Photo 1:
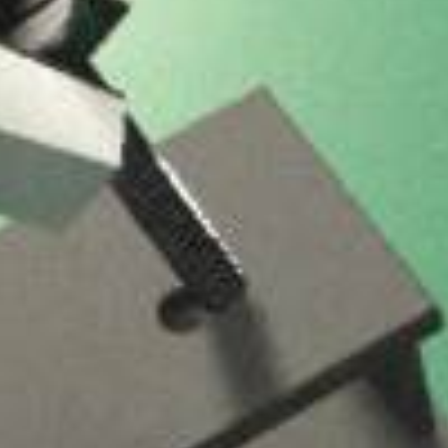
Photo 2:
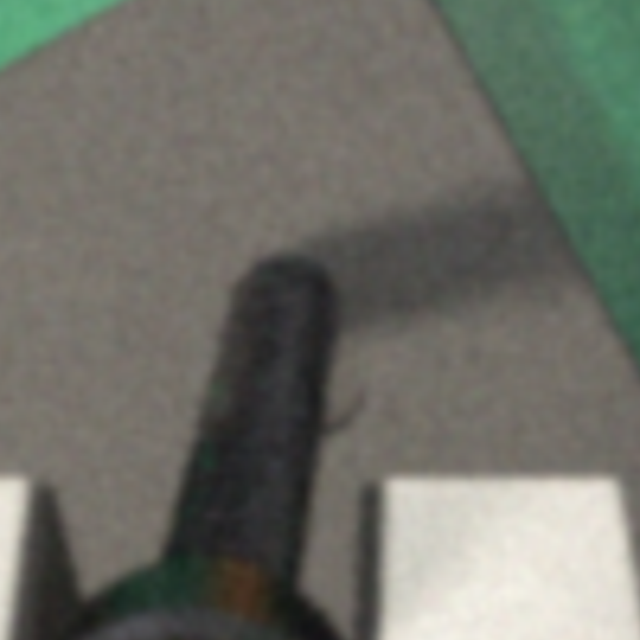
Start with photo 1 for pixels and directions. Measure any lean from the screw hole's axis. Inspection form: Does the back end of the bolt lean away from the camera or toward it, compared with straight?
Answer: The back end leans 8° away from the camera.
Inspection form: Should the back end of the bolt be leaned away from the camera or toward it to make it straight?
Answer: The back end should be leaned 8° toward the camera.
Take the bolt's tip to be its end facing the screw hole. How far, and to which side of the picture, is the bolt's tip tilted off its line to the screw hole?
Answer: 13° to the right
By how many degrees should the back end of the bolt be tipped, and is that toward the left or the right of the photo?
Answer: 13°, toward the right.
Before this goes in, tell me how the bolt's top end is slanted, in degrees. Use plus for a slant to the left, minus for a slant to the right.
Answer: +13°
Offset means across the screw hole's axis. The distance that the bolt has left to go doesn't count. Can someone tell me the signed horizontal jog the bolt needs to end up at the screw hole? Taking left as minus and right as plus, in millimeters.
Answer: -4.4 mm
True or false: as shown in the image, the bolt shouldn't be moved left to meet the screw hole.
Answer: False
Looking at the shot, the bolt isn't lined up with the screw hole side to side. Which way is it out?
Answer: Right
